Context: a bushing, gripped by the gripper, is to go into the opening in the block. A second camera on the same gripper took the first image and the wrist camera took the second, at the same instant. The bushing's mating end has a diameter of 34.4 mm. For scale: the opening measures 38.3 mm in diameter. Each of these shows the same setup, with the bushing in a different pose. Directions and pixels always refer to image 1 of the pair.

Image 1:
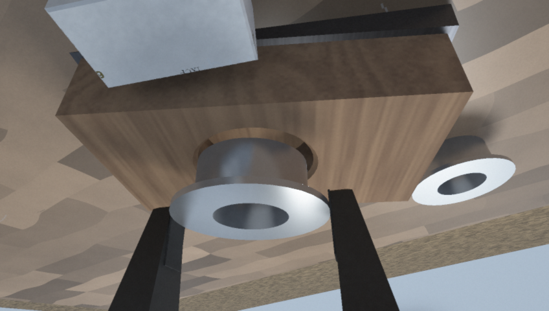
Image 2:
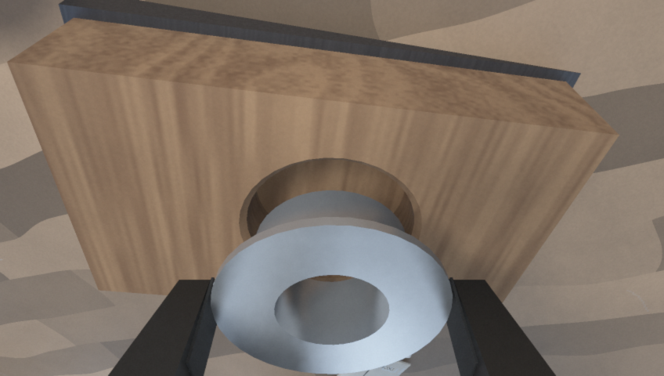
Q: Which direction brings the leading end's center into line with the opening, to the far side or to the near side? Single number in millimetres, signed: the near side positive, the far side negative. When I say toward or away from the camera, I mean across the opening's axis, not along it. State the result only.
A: -3.3

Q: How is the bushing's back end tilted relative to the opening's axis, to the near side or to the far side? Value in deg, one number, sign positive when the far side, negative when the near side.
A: +3
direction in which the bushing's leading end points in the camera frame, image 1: [0.00, -0.86, 0.50]

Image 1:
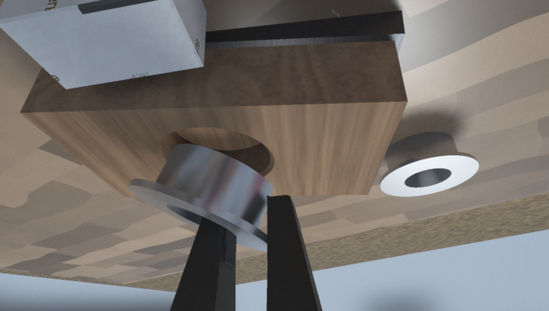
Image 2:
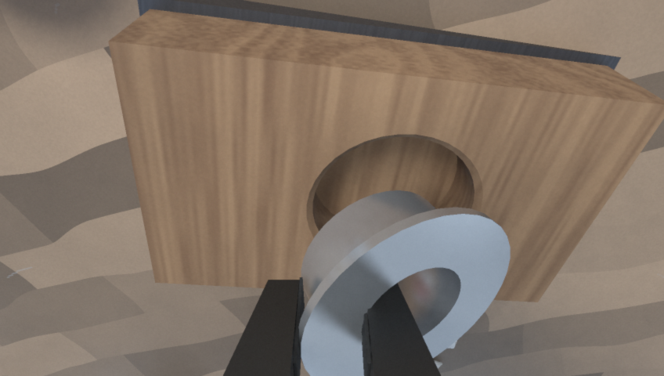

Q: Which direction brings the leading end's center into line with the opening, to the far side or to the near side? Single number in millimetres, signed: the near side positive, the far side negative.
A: -7.5

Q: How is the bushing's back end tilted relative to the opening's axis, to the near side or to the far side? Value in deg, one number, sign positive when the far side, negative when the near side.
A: +10
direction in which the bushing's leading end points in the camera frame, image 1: [0.36, -0.85, 0.37]

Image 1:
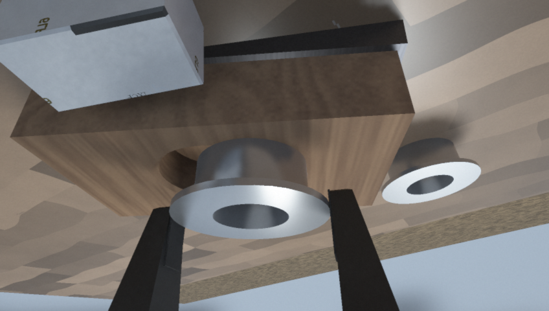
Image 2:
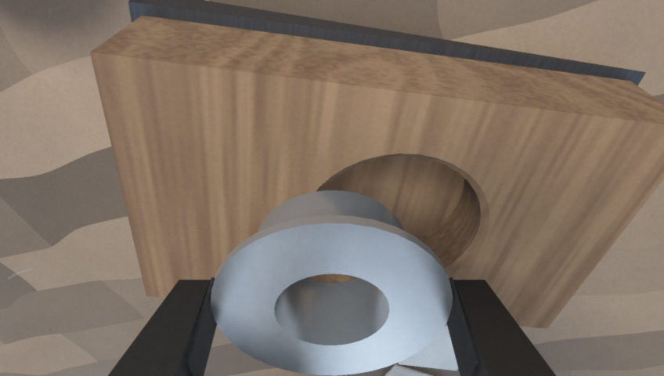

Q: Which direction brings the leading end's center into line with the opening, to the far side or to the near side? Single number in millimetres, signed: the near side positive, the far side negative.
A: -9.6

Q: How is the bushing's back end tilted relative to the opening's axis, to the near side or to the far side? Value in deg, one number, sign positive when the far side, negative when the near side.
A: +1
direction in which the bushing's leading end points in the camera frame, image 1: [-0.01, -0.87, 0.49]
